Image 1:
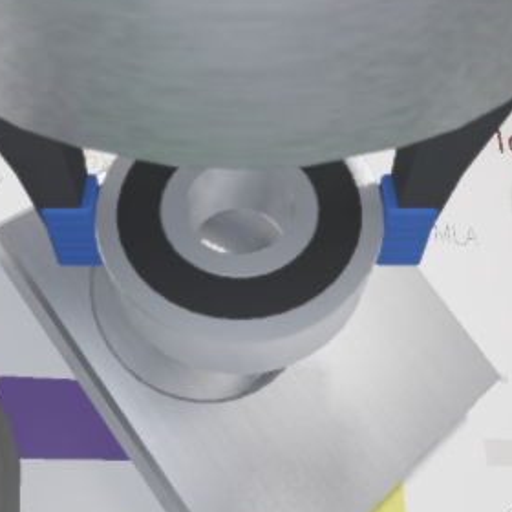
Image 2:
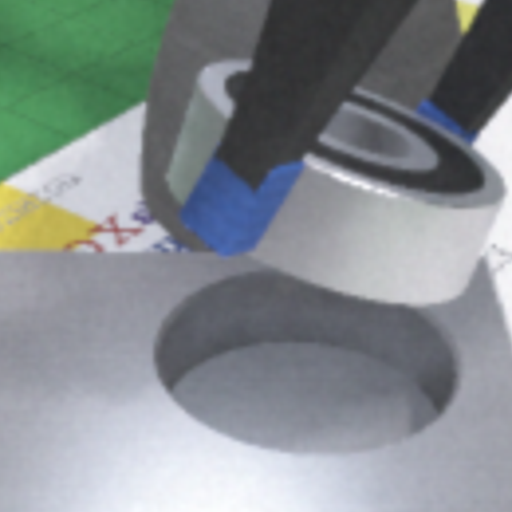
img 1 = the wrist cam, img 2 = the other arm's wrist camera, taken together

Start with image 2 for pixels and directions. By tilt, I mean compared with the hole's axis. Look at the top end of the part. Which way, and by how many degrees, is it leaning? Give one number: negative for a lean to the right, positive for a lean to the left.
-16°
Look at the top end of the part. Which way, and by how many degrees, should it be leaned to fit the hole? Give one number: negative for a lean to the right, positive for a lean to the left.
+16°
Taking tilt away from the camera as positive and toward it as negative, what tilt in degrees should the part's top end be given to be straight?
-12°
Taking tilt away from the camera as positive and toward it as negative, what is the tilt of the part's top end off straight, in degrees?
+12°
